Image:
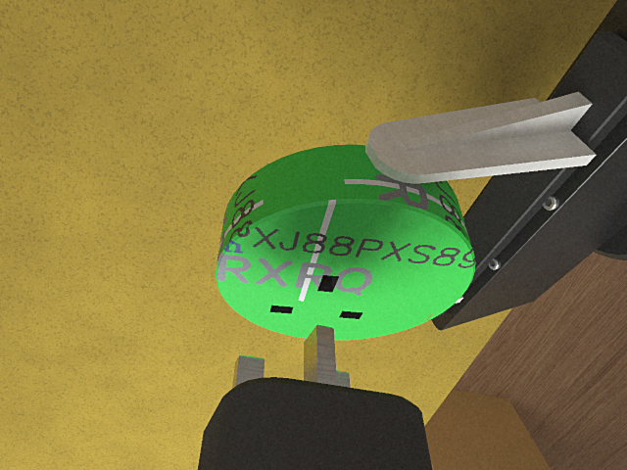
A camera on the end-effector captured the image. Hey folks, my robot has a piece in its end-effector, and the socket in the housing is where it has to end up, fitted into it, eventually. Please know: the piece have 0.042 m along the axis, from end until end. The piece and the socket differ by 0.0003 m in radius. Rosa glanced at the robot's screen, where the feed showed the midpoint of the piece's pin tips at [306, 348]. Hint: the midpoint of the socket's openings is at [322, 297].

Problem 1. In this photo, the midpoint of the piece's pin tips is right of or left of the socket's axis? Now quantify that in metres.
0.0044 m left
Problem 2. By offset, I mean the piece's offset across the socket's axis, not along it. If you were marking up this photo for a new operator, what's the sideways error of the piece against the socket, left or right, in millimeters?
Left, 4.4 mm
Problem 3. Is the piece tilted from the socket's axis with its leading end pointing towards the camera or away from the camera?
Away
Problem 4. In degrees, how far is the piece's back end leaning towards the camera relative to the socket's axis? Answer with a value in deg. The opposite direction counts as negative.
4
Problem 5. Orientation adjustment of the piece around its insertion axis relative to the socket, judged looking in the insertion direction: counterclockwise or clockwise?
counterclockwise
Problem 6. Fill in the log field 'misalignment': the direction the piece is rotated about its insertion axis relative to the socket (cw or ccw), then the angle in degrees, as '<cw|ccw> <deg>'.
cw 10
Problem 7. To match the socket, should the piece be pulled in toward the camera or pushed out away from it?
Pushed out
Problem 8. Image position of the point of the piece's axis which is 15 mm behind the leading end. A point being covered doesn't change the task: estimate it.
[306, 415]
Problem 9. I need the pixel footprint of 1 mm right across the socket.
3.4
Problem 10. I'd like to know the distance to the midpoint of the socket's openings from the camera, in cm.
12.4 cm
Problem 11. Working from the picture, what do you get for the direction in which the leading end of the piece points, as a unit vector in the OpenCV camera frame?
[0.00, -0.74, 0.67]
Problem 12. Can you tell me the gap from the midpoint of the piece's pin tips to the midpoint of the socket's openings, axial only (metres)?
0.0227
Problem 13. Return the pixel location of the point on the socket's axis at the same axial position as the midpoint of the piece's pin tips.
[324, 373]
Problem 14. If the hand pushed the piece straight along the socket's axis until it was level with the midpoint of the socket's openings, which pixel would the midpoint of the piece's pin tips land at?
[306, 267]
